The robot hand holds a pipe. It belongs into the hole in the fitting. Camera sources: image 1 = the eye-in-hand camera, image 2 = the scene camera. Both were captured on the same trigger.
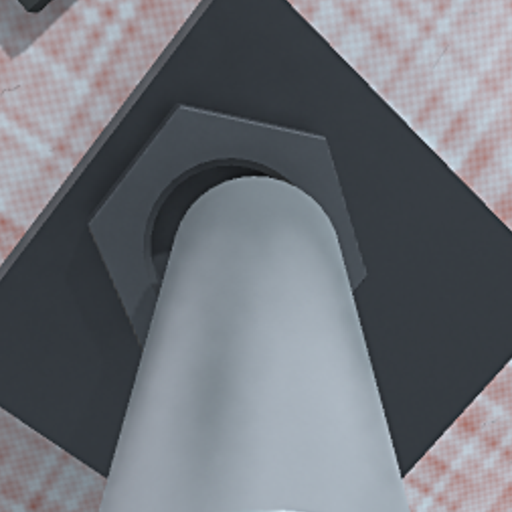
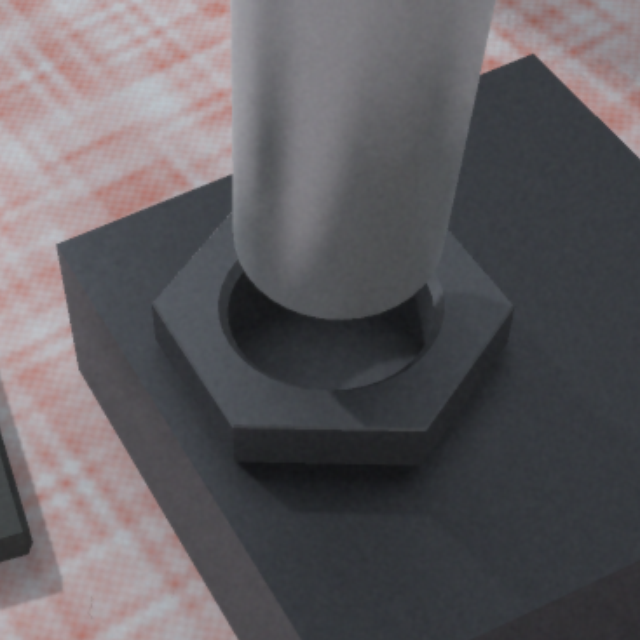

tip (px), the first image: [257, 263]
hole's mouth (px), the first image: [233, 252]
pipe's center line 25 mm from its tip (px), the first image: [257, 300]
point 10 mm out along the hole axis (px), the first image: [238, 261]
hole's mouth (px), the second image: [330, 303]
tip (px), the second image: [338, 230]
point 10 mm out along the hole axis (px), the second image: [331, 263]
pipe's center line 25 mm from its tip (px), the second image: [347, 132]
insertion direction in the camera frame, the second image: [0.10, 0.56, 0.83]
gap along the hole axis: 14.4 mm
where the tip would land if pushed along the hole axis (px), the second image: [335, 289]
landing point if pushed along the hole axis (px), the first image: [248, 250]
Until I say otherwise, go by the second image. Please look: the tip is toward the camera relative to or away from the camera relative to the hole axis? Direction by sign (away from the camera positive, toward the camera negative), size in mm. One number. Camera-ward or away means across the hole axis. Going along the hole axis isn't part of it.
3.3
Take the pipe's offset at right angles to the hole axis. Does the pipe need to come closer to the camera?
Yes.
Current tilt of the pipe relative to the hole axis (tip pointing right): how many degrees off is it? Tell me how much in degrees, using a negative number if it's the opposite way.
-2
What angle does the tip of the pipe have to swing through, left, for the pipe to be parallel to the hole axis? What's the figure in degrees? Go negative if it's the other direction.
-2
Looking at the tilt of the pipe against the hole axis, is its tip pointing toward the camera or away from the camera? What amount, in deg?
9° away
